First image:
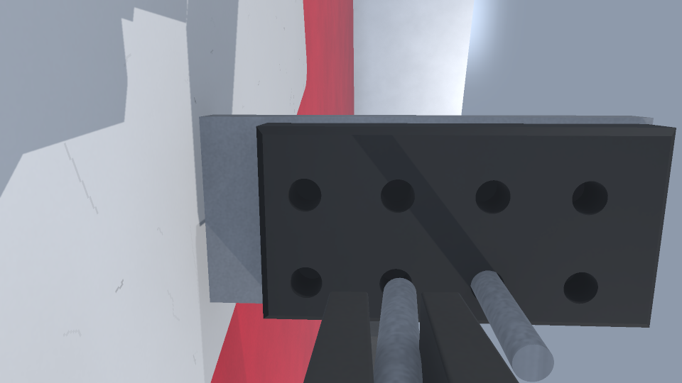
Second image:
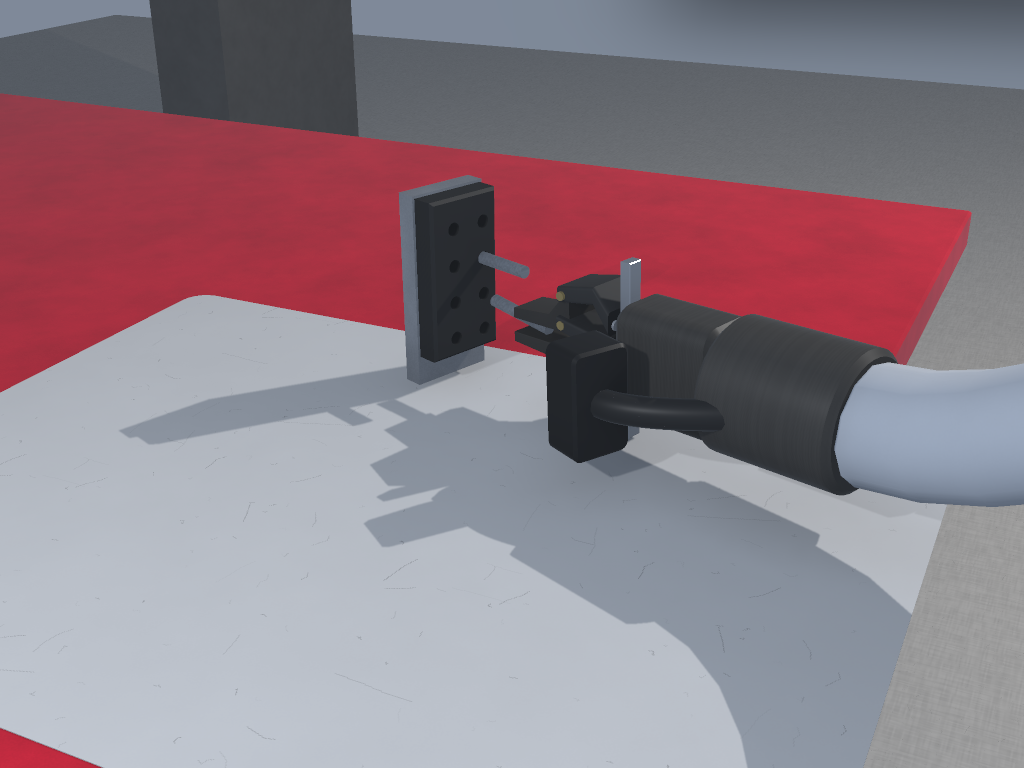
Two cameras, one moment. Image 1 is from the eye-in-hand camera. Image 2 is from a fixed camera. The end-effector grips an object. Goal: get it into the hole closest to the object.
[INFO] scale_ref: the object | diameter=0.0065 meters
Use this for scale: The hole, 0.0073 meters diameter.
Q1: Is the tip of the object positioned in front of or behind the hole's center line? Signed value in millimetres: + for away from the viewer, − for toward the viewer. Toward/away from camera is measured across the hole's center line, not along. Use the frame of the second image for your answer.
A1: -3

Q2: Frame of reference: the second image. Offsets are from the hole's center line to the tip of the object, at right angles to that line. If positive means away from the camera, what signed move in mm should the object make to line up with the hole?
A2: +3 mm

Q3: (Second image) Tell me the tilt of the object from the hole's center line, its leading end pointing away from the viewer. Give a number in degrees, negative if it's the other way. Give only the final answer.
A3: 1

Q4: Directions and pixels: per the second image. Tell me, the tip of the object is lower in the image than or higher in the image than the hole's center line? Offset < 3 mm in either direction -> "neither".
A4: neither

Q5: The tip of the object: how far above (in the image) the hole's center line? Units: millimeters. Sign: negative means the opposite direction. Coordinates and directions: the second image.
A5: -1

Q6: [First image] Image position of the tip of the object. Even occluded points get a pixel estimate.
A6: (399, 293)

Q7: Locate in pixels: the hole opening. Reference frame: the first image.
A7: (395, 284)

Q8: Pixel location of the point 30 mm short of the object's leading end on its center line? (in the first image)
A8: (397, 367)

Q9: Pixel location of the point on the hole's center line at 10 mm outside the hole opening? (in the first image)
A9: (398, 303)

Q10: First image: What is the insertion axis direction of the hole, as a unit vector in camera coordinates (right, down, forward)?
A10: [0.05, -0.20, 0.98]

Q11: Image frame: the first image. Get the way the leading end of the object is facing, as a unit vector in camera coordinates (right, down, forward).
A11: [0.12, -0.14, 0.98]

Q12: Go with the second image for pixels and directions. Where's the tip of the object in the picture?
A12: (495, 300)

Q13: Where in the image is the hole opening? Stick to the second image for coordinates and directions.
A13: (484, 293)

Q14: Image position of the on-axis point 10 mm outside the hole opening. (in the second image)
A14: (496, 298)

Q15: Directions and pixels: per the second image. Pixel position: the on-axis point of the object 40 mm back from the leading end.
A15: (545, 326)

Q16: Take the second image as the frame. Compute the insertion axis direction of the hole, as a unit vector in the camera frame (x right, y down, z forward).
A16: [-0.69, -0.30, 0.66]

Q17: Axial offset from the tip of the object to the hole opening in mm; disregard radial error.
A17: 12 mm

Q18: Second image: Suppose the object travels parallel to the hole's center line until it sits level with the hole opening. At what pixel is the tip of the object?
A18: (480, 294)

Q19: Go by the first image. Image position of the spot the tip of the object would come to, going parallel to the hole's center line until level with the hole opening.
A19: (396, 272)
